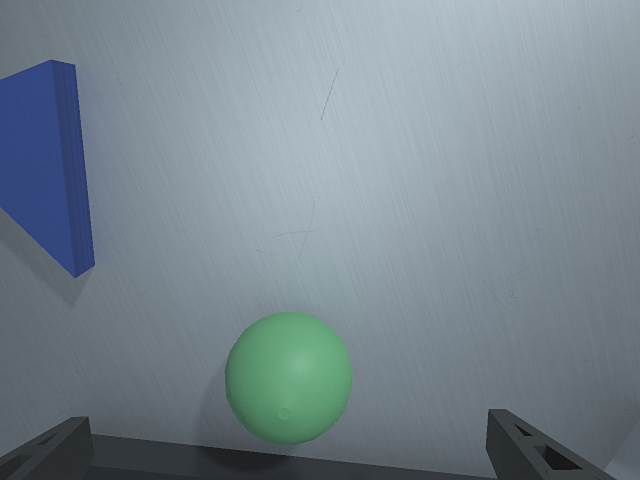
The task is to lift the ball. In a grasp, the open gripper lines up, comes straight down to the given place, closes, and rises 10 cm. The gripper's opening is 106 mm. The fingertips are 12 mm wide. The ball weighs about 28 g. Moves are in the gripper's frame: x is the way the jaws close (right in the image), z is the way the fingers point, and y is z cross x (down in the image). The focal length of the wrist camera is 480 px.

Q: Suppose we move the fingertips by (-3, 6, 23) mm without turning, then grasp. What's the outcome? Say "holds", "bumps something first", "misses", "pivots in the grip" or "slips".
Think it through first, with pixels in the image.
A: Open fingertips: (117, 405) and (451, 399)
Their height above the table: 39 mm
Way in: clear.
The fingers overlap it by 5 mm from their tips.
They meet a corner or a slope.
That's too steep for friction to hold.
Answer: slips

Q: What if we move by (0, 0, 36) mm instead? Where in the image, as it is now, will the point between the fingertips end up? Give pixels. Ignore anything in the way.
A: (295, 364)

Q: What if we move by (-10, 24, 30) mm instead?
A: (267, 437)

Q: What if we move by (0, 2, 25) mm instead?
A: (294, 388)

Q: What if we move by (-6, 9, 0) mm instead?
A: (266, 460)
